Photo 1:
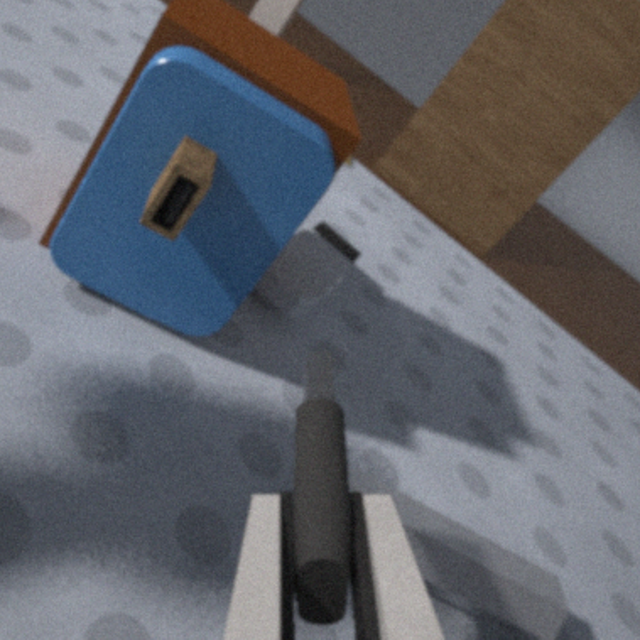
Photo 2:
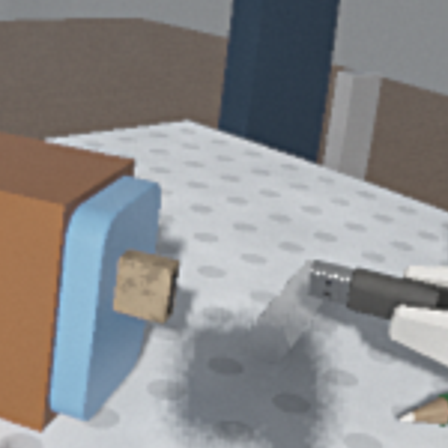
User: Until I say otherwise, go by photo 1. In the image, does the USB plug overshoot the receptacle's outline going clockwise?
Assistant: No.
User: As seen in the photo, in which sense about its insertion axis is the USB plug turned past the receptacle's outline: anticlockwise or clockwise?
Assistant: anticlockwise
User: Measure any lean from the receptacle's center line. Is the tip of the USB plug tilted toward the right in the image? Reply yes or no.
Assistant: yes
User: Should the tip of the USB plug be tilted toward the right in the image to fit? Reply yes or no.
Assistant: no
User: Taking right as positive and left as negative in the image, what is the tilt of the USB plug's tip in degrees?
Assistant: 2°
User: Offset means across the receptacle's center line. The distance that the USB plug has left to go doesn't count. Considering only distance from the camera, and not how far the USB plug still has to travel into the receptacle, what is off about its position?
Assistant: It is too far from the camera
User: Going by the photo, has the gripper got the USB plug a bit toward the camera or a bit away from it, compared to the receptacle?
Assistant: A bit away from the camera, 13.1 mm.
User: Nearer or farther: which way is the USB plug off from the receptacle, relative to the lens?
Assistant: Farther
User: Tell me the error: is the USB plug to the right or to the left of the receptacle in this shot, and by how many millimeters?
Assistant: To the right, 28.3 millimeters
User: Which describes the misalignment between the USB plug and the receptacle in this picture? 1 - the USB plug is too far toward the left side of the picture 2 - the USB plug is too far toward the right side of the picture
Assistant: 2
